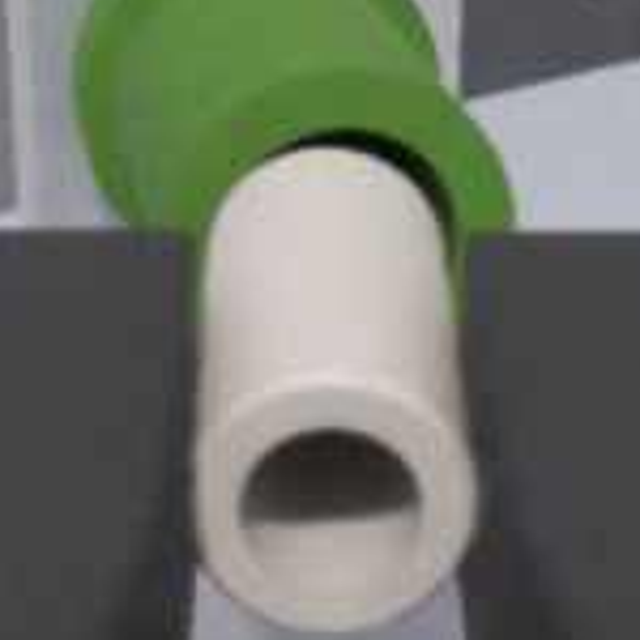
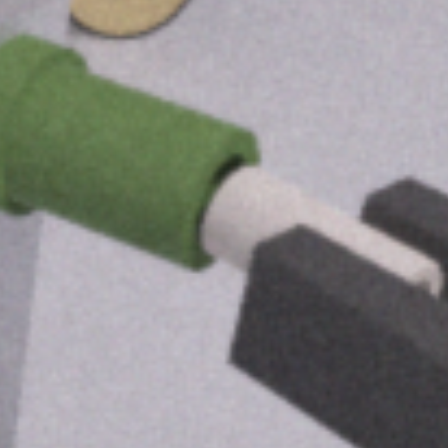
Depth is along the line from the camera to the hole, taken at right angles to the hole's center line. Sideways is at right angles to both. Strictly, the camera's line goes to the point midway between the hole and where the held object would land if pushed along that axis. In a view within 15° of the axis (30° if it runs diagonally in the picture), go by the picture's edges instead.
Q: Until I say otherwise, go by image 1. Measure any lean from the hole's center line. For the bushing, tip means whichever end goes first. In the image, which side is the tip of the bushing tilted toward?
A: Right
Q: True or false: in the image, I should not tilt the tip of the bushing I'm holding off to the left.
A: False
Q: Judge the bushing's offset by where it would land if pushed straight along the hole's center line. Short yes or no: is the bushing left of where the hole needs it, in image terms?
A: Yes
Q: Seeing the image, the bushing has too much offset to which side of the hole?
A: The left
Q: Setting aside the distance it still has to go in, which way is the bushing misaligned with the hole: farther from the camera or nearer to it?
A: Nearer
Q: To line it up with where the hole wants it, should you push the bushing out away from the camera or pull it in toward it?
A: Push out
